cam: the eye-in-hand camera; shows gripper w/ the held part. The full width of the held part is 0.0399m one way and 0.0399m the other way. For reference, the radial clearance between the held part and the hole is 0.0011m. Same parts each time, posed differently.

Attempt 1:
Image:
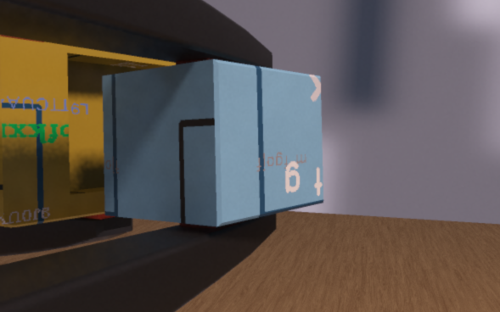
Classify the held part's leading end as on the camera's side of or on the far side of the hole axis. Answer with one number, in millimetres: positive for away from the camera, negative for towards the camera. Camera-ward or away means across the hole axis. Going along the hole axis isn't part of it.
0.8
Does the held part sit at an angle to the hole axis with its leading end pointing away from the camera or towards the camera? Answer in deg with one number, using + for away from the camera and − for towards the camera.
0.0
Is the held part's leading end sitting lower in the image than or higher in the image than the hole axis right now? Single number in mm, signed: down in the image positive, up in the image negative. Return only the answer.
6.8
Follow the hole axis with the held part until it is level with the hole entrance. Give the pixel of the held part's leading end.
[142, 144]

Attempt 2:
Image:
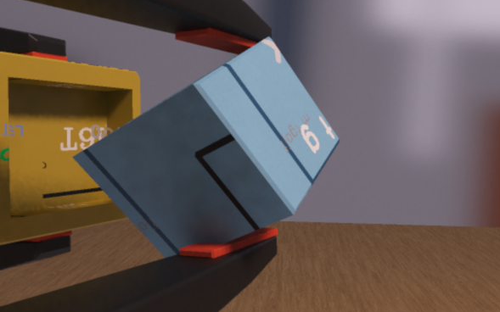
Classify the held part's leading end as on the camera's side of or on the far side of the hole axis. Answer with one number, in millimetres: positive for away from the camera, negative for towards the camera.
1.3
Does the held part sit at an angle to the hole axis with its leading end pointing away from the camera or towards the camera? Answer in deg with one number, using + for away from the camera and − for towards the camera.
6.0
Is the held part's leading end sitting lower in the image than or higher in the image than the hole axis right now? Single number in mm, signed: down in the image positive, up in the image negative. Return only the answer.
10.4
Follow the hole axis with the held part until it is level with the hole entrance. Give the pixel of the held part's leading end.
[82, 176]

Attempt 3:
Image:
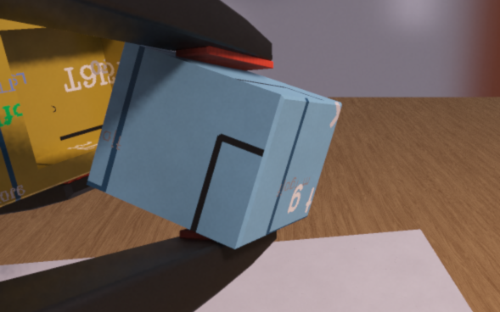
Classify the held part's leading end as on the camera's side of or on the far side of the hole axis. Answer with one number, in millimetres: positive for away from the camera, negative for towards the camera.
-5.4
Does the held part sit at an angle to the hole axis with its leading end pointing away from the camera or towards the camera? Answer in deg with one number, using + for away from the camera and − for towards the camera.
-3.3
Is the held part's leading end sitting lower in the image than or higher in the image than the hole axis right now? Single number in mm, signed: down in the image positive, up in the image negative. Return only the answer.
7.7
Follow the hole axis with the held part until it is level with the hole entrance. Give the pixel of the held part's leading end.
[70, 112]

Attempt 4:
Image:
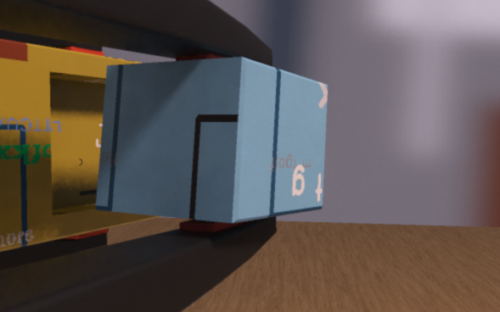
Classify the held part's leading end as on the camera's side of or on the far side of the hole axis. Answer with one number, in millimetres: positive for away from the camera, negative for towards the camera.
-2.2
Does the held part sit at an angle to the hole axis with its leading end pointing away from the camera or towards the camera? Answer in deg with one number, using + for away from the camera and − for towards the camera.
3.0
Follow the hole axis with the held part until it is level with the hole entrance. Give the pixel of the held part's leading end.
[110, 142]

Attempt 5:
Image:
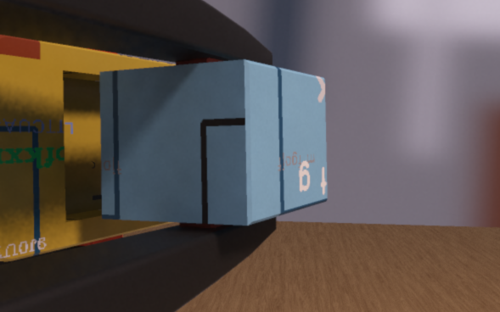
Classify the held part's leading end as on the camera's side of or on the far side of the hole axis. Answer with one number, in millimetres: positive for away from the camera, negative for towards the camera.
0.0
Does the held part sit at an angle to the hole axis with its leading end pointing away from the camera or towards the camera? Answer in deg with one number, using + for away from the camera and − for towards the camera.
0.0
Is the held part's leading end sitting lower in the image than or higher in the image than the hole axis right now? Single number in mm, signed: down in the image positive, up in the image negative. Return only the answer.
0.0
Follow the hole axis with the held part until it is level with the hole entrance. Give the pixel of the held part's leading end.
[131, 144]

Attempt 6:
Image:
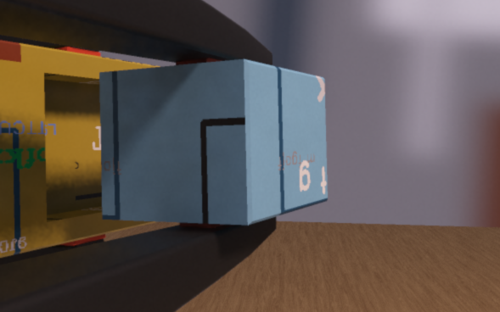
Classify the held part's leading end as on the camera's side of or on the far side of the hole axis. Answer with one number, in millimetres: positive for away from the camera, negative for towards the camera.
0.0
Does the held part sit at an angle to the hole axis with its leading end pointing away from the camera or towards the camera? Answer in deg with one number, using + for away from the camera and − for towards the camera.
0.0
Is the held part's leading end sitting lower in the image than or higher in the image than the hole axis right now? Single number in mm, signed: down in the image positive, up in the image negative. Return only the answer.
0.0
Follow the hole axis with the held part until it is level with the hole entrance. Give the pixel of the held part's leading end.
[113, 145]

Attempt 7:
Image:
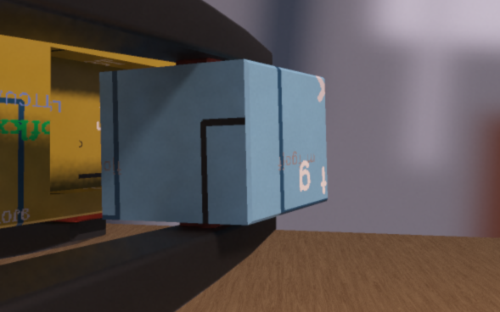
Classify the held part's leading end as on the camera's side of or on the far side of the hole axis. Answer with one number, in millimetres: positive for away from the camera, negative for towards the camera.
-0.9
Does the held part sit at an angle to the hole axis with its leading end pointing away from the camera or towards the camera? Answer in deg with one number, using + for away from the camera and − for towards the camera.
0.0
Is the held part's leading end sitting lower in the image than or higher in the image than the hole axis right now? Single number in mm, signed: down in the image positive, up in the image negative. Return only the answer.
7.0
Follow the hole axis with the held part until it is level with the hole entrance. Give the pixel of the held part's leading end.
[116, 145]

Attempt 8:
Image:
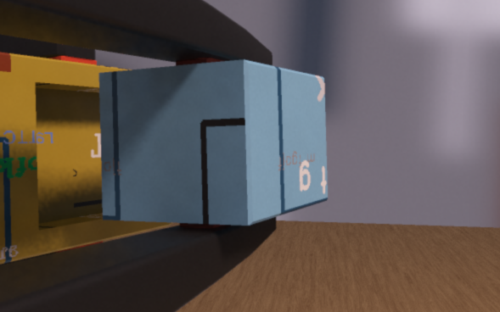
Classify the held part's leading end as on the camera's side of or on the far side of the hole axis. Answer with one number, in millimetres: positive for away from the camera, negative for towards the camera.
1.4
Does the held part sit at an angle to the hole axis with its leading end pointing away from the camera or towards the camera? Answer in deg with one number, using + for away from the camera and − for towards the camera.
-3.8
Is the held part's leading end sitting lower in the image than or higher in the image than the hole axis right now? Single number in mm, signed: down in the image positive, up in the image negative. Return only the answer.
-2.2
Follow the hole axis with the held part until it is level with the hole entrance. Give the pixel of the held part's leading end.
[113, 145]
